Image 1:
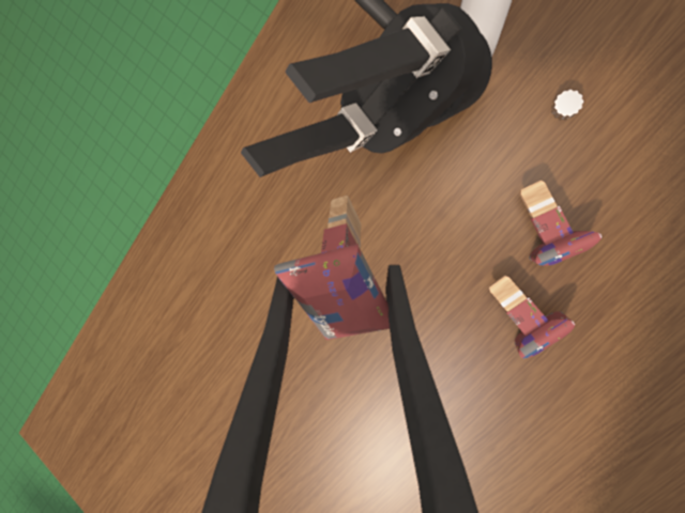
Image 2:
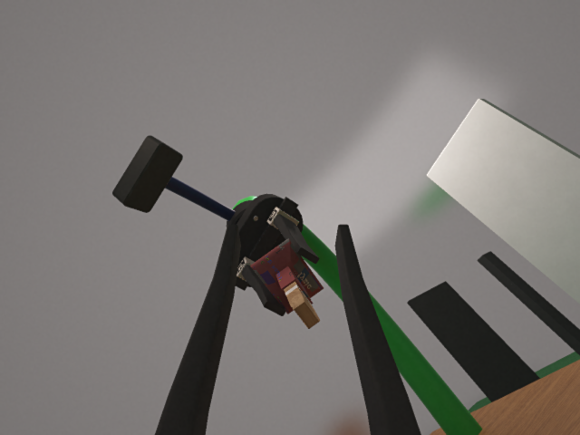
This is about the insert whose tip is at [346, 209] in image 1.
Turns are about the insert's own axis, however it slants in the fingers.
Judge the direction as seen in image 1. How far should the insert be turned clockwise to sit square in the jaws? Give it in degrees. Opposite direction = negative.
22

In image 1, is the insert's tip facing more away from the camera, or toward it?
Away
